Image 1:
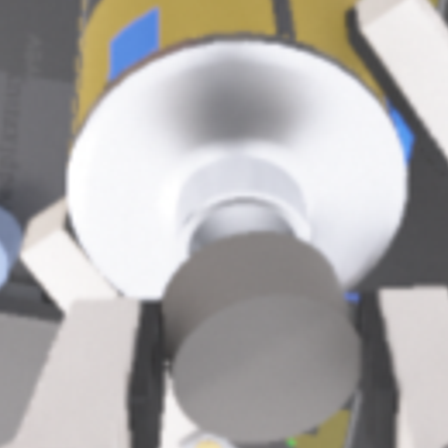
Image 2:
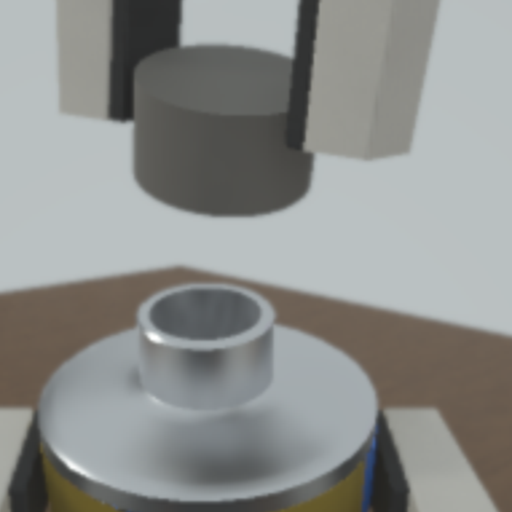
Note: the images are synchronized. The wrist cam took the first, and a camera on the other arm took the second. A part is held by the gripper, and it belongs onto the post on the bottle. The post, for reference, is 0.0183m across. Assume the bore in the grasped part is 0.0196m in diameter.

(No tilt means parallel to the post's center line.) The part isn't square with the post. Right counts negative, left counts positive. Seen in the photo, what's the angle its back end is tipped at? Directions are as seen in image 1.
-6°

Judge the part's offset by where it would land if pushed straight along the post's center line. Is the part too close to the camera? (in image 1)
Yes.

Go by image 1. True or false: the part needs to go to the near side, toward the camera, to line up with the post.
False

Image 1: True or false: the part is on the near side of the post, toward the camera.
True
